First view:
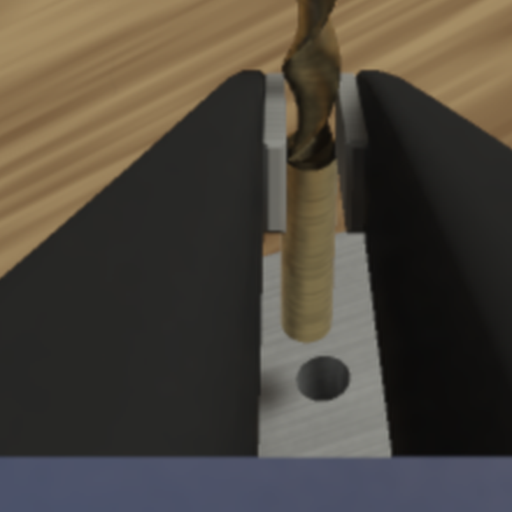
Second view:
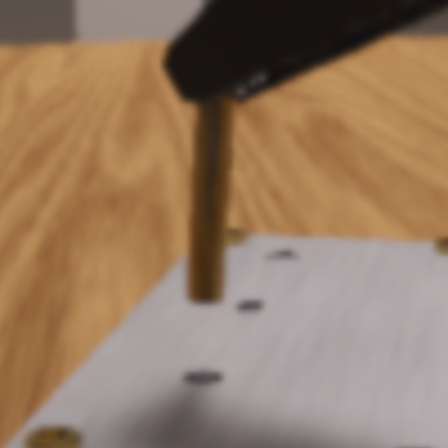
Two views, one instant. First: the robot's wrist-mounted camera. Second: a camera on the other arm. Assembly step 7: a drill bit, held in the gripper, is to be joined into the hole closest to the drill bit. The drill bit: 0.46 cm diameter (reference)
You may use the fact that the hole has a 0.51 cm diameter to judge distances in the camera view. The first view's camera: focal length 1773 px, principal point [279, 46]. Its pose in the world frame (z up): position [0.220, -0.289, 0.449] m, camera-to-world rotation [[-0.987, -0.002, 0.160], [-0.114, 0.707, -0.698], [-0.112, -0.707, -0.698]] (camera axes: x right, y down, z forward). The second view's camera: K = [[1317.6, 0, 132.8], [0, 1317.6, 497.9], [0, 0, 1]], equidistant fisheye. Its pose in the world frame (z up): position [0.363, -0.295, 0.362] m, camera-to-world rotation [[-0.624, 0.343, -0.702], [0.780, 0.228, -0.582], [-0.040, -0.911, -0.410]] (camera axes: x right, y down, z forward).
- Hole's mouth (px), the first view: [323, 378]
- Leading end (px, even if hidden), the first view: [306, 324]
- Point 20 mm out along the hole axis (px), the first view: [301, 243]
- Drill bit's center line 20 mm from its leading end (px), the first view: [309, 181]
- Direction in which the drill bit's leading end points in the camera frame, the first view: [0.00, 0.69, 0.72]
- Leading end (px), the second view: [204, 302]
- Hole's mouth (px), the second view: [203, 377]
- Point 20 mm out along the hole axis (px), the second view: [199, 212]
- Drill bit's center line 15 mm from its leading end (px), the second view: [211, 174]
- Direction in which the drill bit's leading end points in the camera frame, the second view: [-0.04, 0.94, 0.33]
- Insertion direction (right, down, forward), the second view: [0.04, 0.91, 0.41]
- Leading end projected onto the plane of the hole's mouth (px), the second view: [206, 379]
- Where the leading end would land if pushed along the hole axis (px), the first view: [316, 385]

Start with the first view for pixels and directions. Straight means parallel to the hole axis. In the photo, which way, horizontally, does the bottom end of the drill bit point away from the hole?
Left

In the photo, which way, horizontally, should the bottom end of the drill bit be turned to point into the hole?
Right

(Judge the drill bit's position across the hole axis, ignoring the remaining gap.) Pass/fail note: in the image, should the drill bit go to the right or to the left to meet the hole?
To the right

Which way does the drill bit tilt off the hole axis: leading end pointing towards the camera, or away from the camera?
Away

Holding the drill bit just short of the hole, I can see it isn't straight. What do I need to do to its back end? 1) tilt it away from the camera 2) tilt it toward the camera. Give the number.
1
